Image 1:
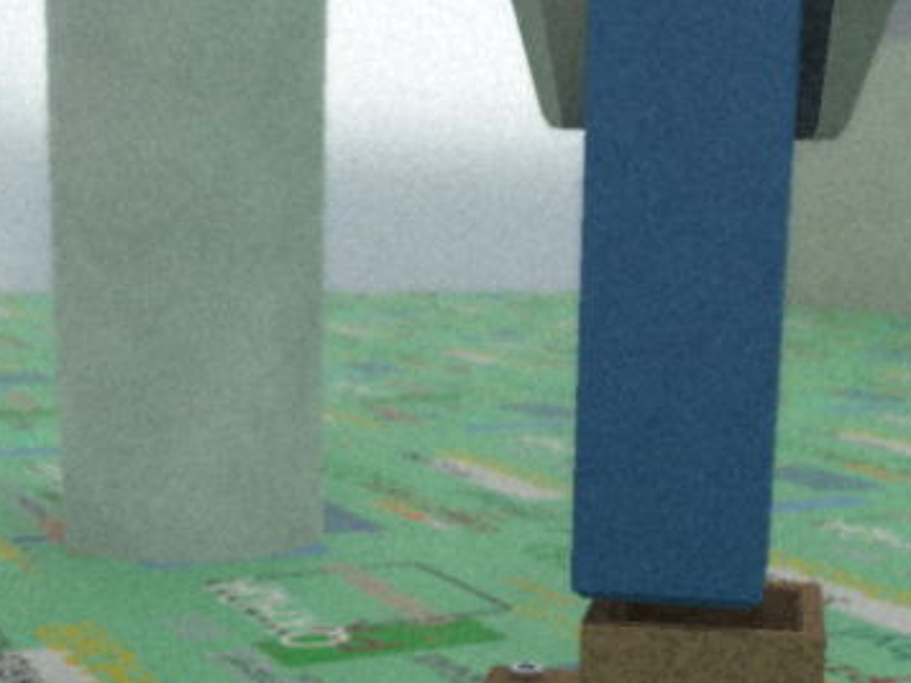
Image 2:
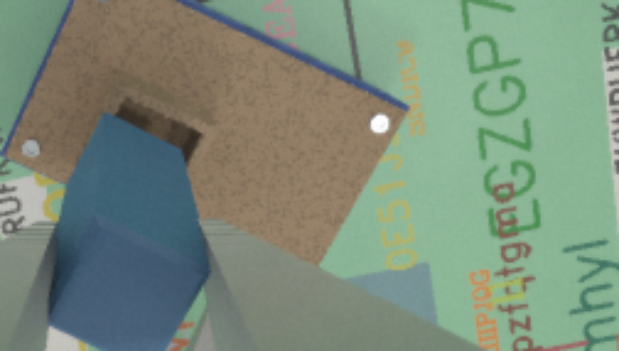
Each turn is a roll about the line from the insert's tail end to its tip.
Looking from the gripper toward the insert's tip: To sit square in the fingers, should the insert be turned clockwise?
no
